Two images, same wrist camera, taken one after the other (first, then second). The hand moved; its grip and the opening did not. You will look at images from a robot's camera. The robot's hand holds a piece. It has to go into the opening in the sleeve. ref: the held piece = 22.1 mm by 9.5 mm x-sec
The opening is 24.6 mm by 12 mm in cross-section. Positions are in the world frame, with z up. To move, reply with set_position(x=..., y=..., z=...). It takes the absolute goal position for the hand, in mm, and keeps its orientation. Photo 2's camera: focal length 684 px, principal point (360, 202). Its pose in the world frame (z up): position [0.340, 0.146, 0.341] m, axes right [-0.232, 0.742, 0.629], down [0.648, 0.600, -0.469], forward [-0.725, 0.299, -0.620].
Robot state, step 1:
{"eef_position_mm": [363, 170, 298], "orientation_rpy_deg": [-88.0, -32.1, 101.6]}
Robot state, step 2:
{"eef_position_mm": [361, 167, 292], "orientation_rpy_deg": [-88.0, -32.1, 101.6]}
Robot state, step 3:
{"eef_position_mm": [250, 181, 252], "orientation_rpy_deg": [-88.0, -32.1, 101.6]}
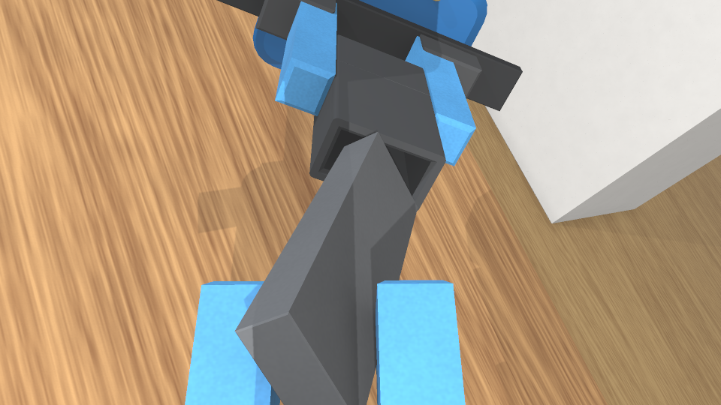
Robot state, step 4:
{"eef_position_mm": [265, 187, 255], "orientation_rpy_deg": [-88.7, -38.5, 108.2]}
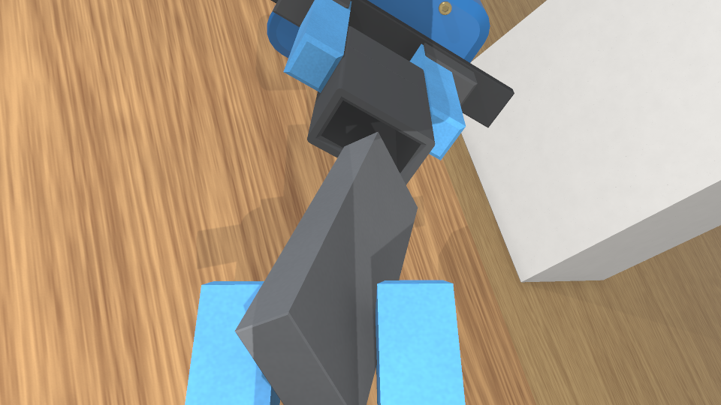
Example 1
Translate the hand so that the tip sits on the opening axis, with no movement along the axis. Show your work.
Now at [265, 187, 255]
Move by [0, -3, -1]
x: 265 + 0 = 265
y: 187 - 3 = 184
z: 255 - 1 = 254
Answer: set_position(x=265, y=184, z=254)
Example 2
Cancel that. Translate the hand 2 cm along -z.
set_position(x=265, y=187, z=235)
